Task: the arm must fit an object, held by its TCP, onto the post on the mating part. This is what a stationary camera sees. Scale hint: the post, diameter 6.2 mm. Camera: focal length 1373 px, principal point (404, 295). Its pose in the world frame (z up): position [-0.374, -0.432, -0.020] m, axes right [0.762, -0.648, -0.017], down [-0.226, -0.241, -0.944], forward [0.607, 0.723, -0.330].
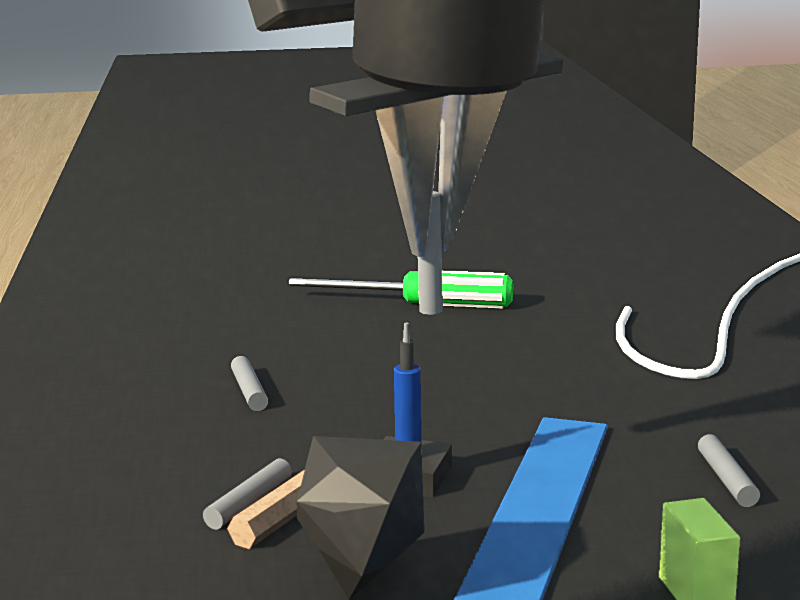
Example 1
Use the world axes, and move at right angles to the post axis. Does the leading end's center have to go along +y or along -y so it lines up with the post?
+y
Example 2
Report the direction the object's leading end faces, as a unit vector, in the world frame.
[0.02, 0.00, -1.00]
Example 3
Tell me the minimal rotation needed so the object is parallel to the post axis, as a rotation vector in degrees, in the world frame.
[0, 1, 0]
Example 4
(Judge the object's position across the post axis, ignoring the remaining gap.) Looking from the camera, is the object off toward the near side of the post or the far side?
Near side
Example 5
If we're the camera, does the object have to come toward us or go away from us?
away from us
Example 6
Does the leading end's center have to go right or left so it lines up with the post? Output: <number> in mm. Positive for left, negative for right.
10.6
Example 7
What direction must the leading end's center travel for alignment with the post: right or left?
left
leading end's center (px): (431, 310)
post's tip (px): (406, 323)
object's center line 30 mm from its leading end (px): (429, 243)
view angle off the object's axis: 69°
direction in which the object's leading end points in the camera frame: [0.03, 0.94, 0.35]
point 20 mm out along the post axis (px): (405, 278)
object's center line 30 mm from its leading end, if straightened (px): (430, 242)
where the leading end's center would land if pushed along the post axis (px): (431, 325)
